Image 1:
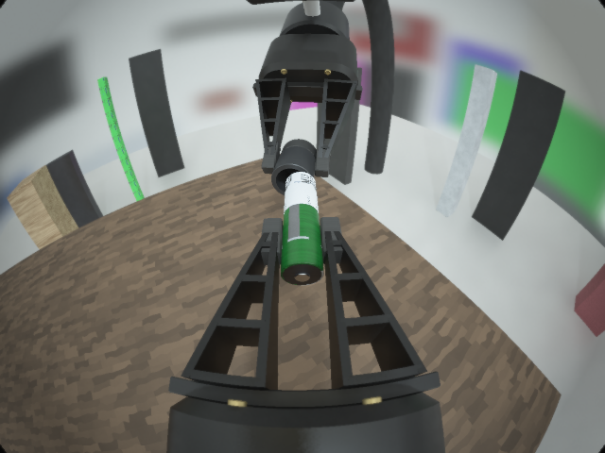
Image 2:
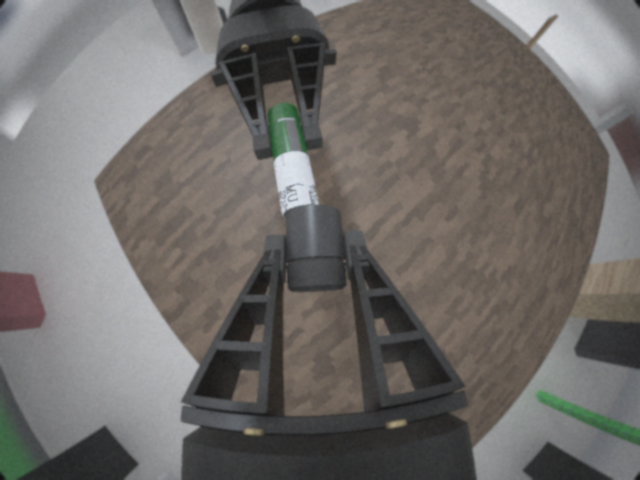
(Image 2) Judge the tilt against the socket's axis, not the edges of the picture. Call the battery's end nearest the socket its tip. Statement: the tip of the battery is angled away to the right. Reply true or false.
true
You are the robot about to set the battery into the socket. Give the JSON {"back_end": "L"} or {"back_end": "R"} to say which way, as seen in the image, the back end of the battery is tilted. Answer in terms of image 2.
{"back_end": "L"}
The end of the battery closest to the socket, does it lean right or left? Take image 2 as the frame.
It leans right.
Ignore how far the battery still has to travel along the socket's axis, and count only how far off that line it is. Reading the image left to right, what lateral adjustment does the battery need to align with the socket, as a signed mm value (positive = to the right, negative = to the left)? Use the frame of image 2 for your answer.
+5.8 mm
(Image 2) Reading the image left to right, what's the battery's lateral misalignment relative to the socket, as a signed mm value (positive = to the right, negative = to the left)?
-5.8 mm
